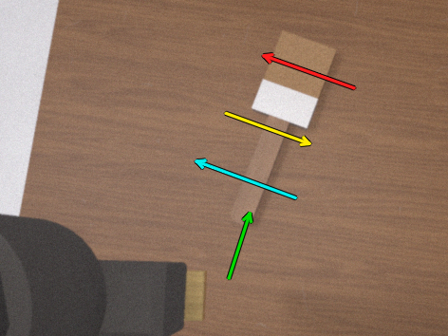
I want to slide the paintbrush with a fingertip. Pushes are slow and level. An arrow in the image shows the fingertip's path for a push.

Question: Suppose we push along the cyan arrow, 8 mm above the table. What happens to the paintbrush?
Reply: It slides, and turns clockwise by about 40° (seen from above).
